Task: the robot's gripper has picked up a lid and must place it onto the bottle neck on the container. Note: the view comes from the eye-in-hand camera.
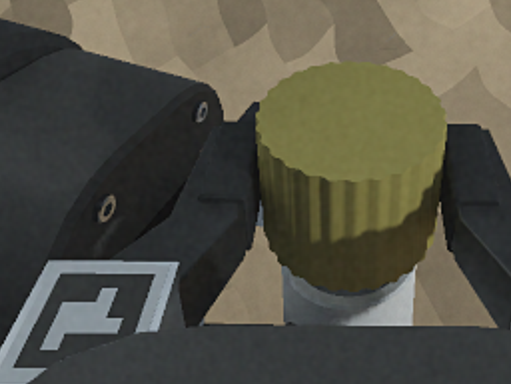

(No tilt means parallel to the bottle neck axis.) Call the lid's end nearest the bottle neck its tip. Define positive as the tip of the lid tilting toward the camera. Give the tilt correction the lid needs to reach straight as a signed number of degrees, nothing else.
5

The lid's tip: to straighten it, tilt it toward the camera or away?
Toward, by 5°.

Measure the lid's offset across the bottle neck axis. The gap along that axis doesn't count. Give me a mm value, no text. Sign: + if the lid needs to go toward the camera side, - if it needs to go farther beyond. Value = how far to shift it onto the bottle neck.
-2.0
